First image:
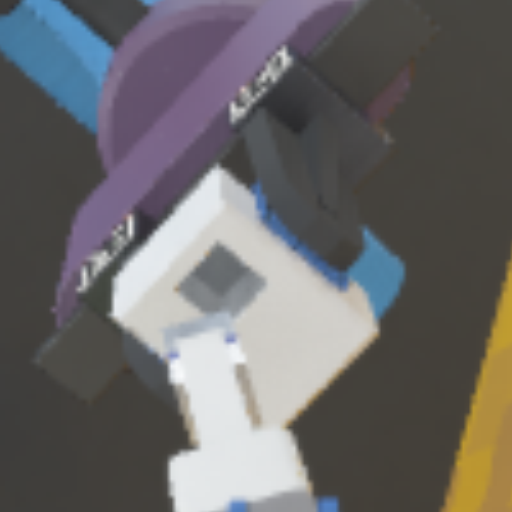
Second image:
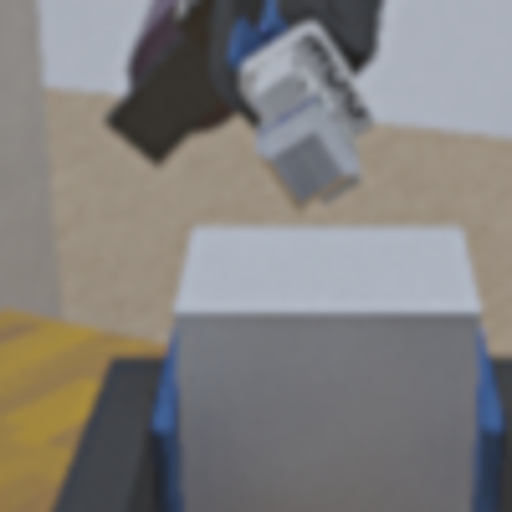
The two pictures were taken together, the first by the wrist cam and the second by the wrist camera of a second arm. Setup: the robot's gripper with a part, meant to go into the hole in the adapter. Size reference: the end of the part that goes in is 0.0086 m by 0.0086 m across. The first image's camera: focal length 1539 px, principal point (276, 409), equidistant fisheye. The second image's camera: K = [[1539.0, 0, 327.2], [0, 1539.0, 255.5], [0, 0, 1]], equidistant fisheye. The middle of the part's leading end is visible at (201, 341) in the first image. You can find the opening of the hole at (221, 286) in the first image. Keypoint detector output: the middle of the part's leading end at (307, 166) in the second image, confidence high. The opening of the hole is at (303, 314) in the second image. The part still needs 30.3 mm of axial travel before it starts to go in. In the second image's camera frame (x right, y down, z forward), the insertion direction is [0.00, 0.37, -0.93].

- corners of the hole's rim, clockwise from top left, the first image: (218, 241), (268, 283), (224, 331), (174, 289)
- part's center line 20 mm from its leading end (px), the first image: (220, 411)
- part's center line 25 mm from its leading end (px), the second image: (307, 125)
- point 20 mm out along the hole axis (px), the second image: (306, 238)
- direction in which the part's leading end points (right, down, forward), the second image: [0.02, 0.27, -0.96]
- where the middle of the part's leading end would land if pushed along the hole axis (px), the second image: (304, 269)
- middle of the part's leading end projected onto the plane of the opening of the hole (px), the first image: (198, 267)
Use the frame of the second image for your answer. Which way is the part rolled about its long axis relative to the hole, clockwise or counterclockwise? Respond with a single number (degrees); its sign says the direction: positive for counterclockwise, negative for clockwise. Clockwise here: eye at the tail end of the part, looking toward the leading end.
-33
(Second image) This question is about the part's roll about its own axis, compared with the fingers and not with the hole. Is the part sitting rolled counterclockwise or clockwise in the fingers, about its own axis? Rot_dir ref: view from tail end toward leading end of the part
counterclockwise
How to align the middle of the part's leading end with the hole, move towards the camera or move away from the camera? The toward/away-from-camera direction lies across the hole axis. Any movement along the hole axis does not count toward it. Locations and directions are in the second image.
away
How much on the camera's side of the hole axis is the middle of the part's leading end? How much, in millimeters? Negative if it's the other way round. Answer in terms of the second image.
4.5
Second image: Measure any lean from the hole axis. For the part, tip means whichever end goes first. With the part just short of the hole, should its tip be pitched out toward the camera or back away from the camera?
Back away from the camera
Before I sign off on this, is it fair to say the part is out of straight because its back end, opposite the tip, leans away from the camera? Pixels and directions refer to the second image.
Yes
